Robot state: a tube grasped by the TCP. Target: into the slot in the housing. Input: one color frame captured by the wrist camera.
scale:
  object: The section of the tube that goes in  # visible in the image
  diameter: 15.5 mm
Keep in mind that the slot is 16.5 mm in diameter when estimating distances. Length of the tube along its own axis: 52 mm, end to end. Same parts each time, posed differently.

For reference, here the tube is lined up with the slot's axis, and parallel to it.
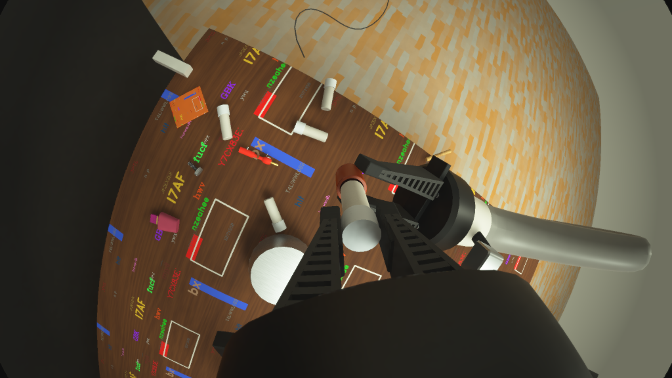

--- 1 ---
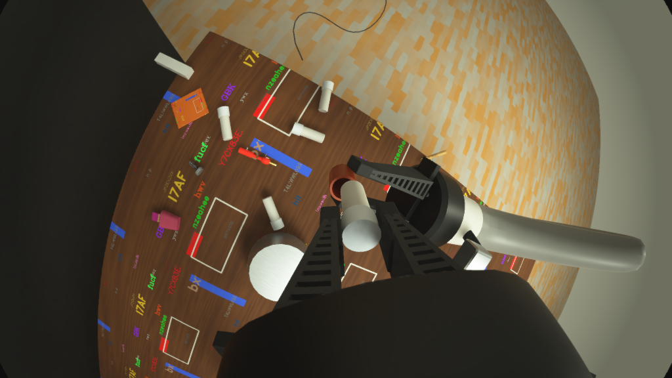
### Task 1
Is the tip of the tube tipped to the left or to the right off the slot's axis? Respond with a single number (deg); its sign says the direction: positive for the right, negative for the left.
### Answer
0
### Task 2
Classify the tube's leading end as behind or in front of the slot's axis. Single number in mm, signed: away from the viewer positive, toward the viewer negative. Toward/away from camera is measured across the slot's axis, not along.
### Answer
-3
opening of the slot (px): [343, 188]
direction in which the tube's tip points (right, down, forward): [-0.03, -0.41, 0.91]

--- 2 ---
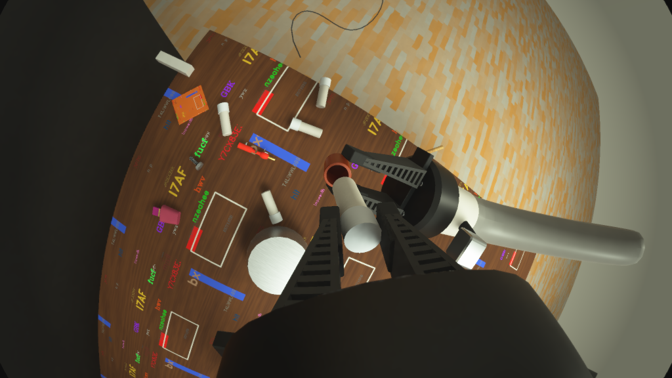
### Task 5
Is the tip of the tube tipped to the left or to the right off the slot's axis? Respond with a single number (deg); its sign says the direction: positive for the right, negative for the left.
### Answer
-6
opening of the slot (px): [337, 175]
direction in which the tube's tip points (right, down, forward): [-0.15, -0.48, 0.87]

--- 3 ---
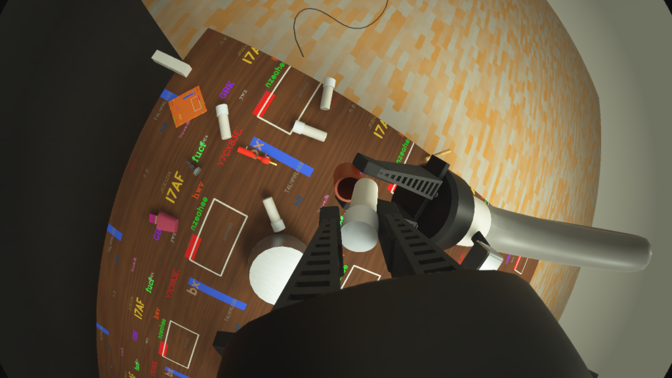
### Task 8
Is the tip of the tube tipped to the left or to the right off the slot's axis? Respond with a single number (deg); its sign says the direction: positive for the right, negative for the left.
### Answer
12
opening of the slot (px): [349, 188]
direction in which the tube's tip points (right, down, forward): [0.18, -0.45, 0.88]

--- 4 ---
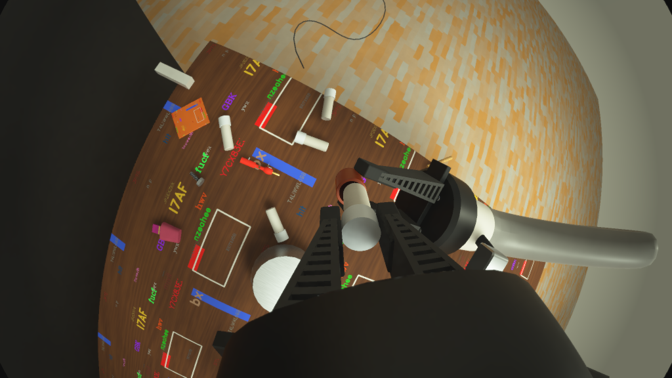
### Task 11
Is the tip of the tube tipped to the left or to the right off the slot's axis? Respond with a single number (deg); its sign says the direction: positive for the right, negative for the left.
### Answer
2
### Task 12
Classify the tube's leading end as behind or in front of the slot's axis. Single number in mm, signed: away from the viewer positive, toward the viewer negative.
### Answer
1
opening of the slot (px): [351, 192]
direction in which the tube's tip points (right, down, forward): [0.02, -0.35, 0.94]
